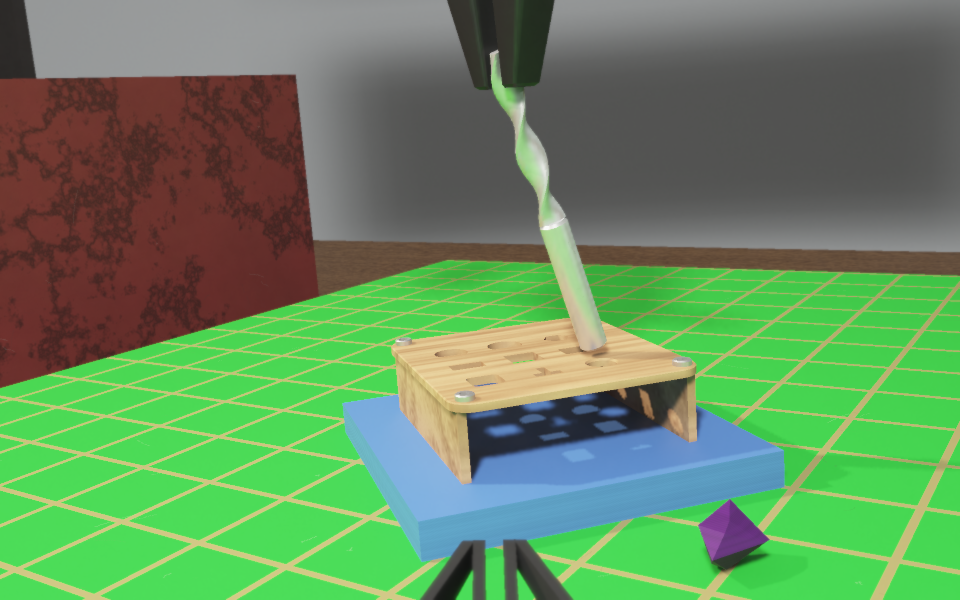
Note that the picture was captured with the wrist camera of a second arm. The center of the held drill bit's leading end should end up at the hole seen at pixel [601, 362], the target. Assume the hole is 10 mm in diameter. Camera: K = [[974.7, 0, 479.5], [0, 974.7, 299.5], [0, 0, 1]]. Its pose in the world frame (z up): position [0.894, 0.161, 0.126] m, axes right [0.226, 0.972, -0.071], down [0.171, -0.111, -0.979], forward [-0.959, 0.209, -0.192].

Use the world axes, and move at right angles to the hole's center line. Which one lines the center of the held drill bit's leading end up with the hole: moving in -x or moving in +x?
+x
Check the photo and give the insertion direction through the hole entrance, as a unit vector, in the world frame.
[0.00, 0.00, -1.00]
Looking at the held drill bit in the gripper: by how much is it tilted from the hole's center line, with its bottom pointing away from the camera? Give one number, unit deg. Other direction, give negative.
10.6
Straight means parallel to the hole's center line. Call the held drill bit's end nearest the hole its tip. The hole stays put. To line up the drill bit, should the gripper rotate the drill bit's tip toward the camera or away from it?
Rotate the tip 10.6° toward the camera.
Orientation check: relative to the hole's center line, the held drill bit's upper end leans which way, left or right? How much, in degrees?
Left, 14.1°
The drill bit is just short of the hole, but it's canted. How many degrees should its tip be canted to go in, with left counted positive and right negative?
+14.1°
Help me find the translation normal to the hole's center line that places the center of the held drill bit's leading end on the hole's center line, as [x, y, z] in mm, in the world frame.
[9.5, -0.9, 0.0]
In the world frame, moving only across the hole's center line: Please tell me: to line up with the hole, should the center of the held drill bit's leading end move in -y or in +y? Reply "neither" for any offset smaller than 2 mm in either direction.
neither
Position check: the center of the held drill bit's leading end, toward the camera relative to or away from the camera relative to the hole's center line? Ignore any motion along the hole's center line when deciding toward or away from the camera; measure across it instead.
Away
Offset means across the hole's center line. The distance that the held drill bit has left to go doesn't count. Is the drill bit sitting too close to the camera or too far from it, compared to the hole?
Too far
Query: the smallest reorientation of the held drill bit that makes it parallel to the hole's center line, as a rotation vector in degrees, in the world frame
[-17, -5, 0]
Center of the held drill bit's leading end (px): (594, 345)
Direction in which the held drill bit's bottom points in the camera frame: [0.33, 0.89, 0.33]
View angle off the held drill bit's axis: 66.1°
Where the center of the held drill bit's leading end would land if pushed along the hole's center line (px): (594, 355)
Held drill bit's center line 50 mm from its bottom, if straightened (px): (587, 202)
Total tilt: 17.6°
